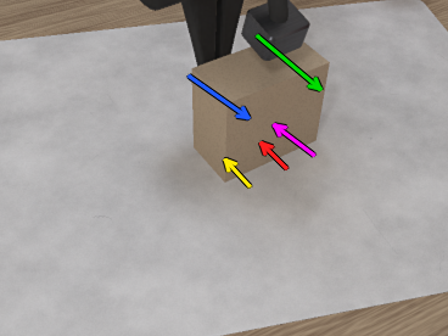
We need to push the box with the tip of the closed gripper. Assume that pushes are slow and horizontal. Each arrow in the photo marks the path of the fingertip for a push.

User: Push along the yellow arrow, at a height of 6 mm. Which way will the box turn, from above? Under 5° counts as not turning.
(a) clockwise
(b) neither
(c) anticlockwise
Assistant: a
